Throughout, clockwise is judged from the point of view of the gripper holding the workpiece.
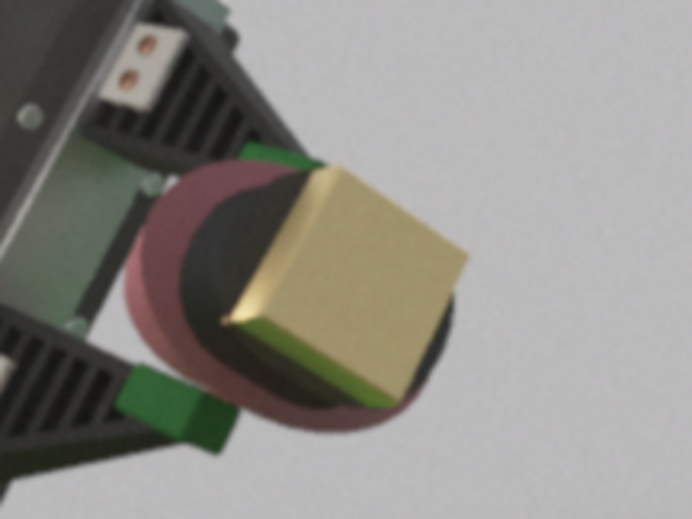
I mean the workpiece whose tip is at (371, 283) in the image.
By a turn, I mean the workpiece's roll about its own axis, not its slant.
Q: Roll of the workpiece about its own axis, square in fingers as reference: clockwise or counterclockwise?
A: Counterclockwise
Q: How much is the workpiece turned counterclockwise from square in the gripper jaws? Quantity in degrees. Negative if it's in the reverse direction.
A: 6
